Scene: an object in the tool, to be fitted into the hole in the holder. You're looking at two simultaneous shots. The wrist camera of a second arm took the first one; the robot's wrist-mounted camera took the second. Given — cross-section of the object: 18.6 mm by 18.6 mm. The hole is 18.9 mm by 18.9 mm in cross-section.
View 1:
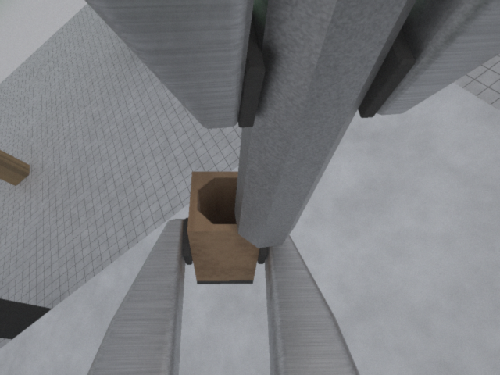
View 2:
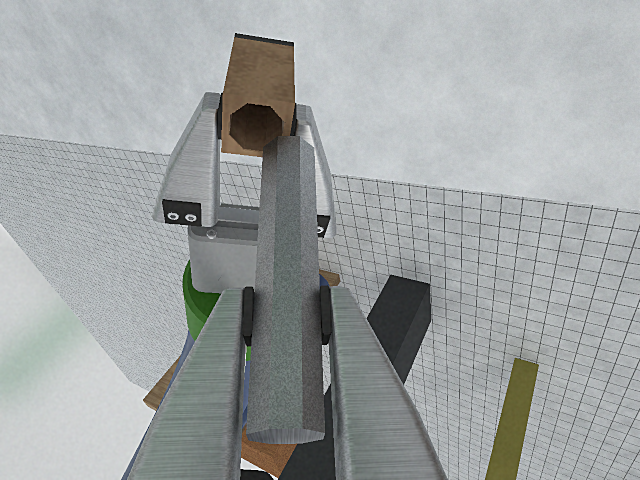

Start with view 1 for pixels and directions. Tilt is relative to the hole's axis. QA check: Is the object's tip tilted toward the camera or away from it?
The tip is tilted 8° away from the camera.

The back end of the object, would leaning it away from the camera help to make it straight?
Yes

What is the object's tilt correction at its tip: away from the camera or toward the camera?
The tip needs 8° toward the camera.

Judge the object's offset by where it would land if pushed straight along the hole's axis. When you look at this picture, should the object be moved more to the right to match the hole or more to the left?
left

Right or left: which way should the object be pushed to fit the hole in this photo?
It should be pushed to the left.

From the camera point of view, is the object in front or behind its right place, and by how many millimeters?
In front, 7.1 mm

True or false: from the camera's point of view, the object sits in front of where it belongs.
True
